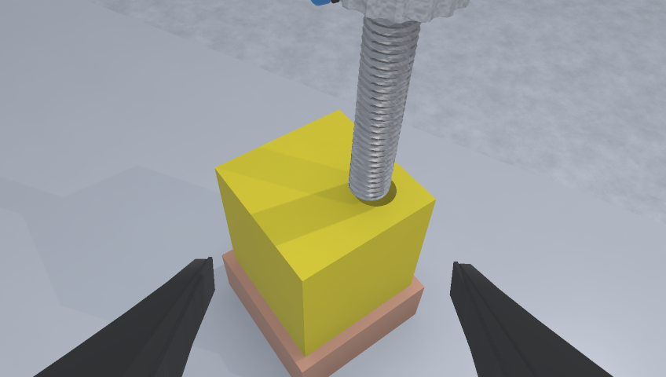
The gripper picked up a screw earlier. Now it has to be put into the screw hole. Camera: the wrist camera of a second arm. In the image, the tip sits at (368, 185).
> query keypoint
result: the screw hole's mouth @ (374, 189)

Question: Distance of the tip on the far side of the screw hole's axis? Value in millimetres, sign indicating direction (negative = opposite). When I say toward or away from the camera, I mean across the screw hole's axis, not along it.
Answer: -3.0
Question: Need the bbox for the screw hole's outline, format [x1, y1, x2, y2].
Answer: [352, 172, 396, 206]
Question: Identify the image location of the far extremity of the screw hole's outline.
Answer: (376, 173)
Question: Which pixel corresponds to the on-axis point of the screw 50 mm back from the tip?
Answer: (380, 104)
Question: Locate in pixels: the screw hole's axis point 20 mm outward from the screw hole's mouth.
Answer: (378, 160)
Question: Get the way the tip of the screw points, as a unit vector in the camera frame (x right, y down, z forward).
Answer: [-0.04, 0.63, 0.77]
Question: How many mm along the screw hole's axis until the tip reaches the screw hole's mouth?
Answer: 5.5 mm
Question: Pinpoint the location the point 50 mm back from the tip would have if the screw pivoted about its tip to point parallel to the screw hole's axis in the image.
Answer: (379, 103)
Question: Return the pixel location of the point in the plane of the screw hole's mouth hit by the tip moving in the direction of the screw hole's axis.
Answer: (368, 193)
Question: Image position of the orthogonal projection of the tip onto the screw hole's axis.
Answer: (375, 181)
